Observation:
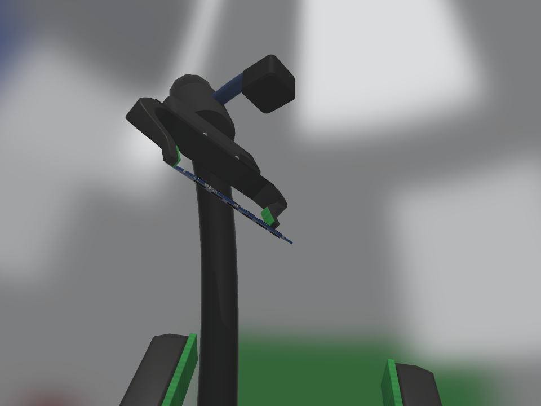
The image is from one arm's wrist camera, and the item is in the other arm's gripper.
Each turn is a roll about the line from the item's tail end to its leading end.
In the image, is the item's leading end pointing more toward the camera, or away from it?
toward
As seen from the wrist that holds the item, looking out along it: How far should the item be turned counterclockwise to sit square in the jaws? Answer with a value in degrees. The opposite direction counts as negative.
-1.4
